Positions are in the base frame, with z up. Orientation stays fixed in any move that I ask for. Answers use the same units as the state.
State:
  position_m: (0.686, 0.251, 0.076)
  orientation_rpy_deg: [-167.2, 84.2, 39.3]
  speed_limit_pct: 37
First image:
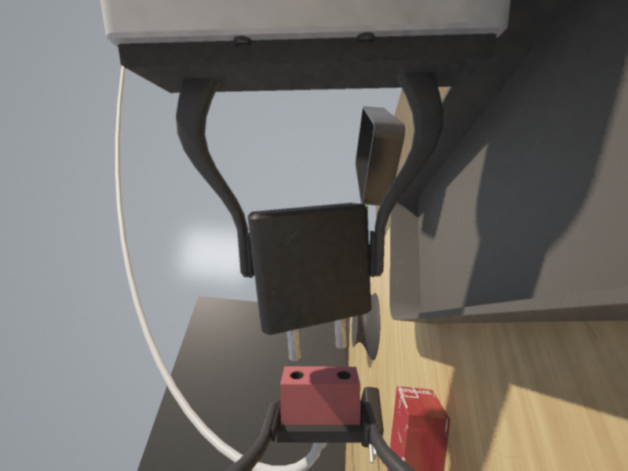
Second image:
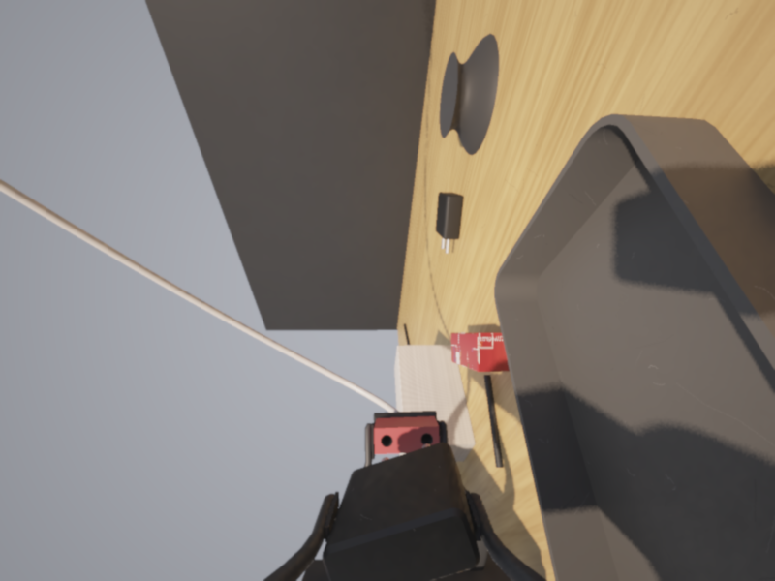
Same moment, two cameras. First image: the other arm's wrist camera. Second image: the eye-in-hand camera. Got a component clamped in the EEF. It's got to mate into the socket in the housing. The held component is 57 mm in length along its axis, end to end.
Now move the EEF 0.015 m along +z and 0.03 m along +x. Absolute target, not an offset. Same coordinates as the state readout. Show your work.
Now at (0.686, 0.251, 0.076)
Move by (0.030, 0.000, 0.015)
x: 0.686 + 0.030 = 0.716
y: 0.251 + 0.000 = 0.251
z: 0.076 + 0.015 = 0.091
So: (0.716, 0.251, 0.091)

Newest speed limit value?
37%
